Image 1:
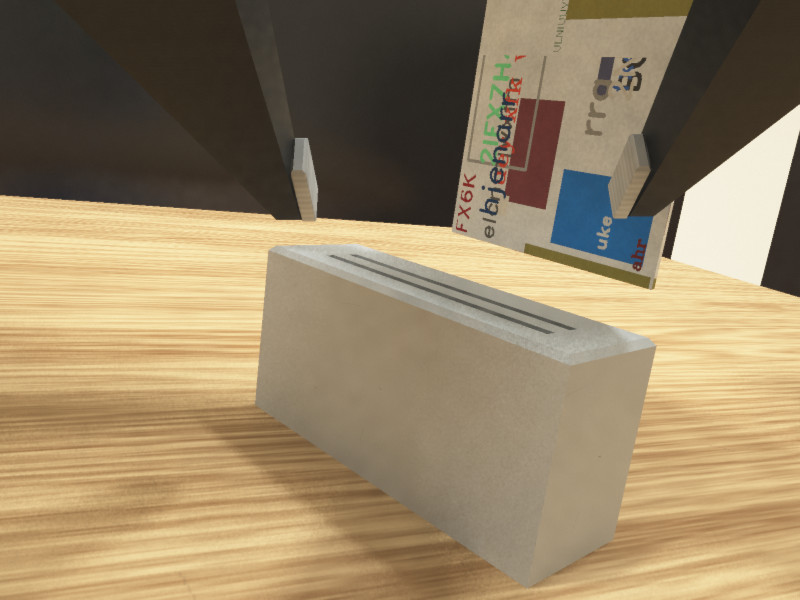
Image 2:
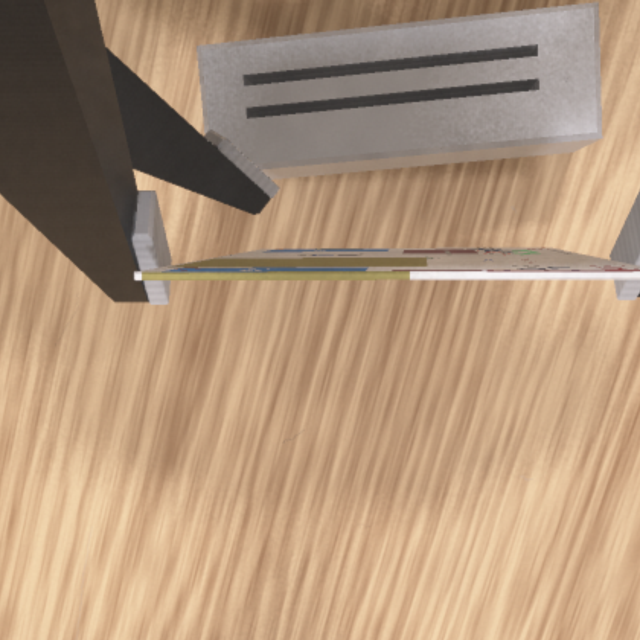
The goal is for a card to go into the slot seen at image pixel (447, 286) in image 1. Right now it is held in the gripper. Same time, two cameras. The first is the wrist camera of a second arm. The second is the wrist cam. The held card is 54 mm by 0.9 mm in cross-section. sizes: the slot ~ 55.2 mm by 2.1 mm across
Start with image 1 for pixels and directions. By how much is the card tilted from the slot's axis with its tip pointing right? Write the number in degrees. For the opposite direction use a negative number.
-0.4
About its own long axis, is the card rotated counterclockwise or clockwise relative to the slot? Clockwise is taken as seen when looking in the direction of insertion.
Clockwise
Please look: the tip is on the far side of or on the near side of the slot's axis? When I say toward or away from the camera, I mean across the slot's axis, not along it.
Far side
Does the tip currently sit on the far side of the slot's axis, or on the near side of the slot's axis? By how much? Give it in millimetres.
22.8 mm to the far side
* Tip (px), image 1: [539, 257]
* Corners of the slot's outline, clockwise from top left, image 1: [350, 255], [357, 254], [575, 328], [568, 329]
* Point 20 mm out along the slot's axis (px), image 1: [463, 177]
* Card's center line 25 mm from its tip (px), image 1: [561, 136]
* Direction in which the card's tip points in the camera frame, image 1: [-0.14, 0.96, 0.23]
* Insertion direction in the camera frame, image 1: [-0.13, 0.96, 0.23]
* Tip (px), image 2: [403, 250]
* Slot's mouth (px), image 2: [389, 98]
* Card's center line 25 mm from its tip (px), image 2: [400, 255]
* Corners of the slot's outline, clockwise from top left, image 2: [247, 107], [537, 78], [537, 90], [248, 118]
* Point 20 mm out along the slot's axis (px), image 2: [386, 83]
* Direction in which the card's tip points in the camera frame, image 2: [0.12, -0.19, 0.97]
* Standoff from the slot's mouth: 4.5 mm
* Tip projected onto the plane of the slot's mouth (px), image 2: [403, 250]
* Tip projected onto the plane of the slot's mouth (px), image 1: [535, 278]
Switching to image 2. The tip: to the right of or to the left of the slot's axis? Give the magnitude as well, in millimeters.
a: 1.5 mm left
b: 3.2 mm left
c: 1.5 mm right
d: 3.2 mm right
d
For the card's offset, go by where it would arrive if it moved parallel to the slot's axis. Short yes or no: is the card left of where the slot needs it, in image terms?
No
